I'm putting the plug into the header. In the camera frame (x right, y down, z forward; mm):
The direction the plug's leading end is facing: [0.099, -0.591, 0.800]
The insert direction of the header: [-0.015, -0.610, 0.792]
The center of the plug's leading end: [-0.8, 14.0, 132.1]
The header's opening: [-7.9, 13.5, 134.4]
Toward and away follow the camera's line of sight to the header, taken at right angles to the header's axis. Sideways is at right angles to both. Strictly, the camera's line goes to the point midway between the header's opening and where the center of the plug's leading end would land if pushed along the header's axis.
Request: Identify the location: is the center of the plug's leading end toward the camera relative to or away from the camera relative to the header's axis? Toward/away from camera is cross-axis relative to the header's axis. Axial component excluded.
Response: Toward
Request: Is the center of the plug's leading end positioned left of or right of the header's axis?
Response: Right
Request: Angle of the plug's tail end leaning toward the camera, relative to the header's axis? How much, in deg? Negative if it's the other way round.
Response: 1
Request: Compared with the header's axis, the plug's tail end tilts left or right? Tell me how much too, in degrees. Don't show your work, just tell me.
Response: Left, 7°
